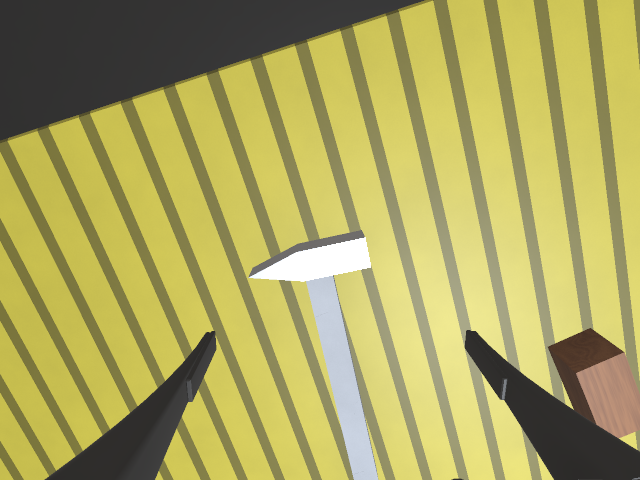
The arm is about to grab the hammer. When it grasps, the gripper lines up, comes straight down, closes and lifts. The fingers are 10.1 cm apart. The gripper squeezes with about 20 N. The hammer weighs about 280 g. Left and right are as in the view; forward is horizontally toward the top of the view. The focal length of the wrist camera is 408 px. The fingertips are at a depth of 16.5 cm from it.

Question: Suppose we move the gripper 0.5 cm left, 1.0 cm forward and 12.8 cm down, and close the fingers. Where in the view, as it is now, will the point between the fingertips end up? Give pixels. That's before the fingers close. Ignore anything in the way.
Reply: (323, 236)

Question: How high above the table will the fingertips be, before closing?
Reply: 1.1 cm

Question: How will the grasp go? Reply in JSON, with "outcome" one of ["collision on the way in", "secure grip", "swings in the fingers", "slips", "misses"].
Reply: {"outcome": "slips"}
